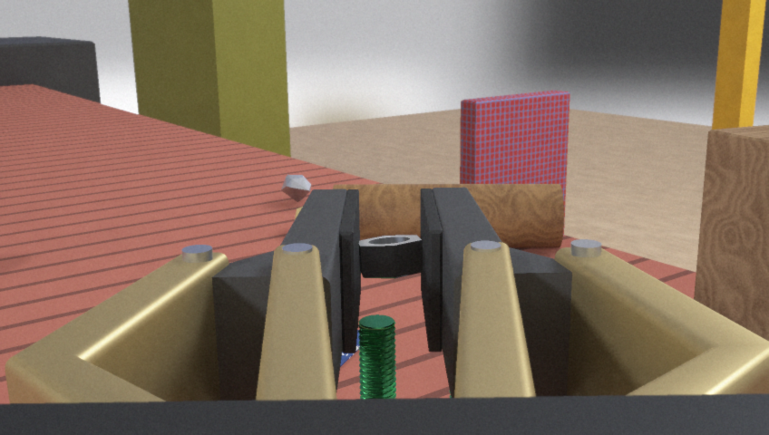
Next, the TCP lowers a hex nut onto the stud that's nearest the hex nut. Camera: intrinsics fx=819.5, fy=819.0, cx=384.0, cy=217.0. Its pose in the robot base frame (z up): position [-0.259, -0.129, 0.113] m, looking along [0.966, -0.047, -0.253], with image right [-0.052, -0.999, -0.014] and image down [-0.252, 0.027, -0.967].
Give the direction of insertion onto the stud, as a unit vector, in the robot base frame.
[0.00, 0.00, -1.00]

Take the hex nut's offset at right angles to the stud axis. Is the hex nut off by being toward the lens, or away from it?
Away from the lens, 4 mm.

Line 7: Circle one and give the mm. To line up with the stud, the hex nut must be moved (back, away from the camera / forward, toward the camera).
Forward, toward the camera, 4 mm

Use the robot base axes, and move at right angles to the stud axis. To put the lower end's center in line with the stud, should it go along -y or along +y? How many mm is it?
+y, 3 mm

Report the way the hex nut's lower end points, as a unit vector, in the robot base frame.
[-0.13, -0.07, -0.99]

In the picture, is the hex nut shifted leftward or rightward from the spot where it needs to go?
It's shifted rightward.

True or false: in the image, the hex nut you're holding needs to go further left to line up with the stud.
True

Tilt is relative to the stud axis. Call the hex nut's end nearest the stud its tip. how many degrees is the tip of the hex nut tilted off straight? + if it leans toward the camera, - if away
+8°

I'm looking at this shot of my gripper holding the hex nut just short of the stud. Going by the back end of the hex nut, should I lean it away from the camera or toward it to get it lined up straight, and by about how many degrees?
Toward the camera, 8°

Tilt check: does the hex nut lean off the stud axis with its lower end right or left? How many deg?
Right, 4 degrees

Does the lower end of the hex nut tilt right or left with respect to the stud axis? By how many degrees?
Right, 4 degrees

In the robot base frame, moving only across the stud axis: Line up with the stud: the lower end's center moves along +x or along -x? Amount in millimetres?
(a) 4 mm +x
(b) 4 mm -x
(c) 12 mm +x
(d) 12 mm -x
b

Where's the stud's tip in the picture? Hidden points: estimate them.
(376, 321)

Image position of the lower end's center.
(391, 272)

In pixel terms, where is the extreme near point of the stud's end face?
(376, 328)

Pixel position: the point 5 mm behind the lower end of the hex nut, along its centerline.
(389, 248)

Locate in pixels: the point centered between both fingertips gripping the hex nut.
(390, 239)

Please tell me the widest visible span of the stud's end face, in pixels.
37 px

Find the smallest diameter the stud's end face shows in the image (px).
14 px

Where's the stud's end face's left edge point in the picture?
(358, 321)

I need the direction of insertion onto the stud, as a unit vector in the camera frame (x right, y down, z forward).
[0.01, 0.97, 0.25]

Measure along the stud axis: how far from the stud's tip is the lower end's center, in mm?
9 mm

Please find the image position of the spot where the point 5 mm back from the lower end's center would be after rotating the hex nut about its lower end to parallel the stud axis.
(391, 249)

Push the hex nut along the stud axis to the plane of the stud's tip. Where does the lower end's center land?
(392, 314)
